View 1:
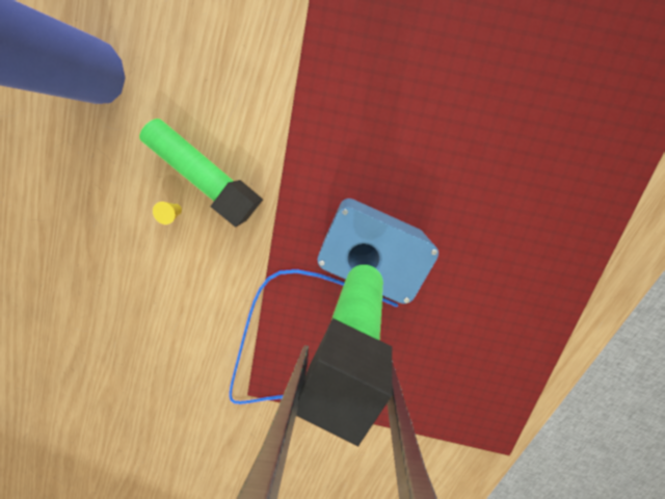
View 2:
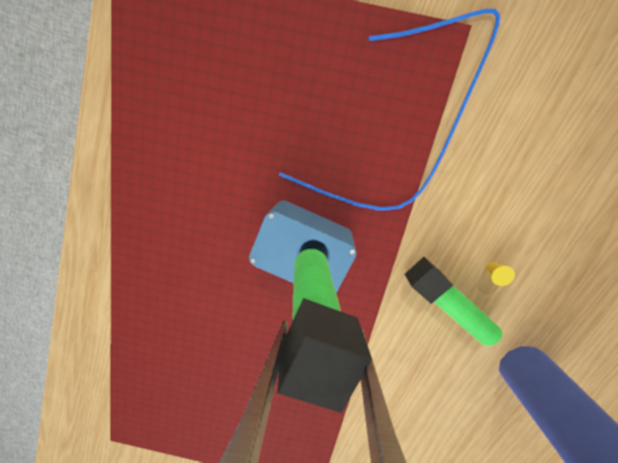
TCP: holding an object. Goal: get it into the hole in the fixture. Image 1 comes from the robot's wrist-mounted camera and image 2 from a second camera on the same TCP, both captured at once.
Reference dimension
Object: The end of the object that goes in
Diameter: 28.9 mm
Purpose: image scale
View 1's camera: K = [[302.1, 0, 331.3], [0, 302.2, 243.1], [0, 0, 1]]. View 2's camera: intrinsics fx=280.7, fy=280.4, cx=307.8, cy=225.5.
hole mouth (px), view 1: [363, 259]
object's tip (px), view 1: [364, 282]
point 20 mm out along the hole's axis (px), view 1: [364, 267]
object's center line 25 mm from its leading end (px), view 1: [361, 296]
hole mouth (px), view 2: [313, 254]
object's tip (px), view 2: [311, 265]
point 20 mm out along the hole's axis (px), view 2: [312, 262]
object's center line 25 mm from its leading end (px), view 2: [312, 277]
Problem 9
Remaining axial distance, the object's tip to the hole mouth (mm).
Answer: Can't tell exactly from this far: probably 31 to 60 mm. A closer look would help.
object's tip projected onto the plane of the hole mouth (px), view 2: [313, 249]
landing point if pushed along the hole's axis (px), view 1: [363, 265]
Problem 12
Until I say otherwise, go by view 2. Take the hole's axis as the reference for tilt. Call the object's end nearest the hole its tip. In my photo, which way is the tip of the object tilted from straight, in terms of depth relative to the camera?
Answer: Away from the camera
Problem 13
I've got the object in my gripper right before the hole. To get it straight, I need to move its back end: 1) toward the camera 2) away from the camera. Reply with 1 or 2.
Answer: 2
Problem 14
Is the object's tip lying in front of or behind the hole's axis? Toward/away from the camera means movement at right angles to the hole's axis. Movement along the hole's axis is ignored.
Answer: in front
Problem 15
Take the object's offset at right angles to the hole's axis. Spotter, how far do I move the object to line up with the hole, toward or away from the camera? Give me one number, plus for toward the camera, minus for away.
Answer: -5.5 mm
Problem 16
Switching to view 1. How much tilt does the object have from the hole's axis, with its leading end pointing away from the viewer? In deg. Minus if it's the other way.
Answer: -0.2
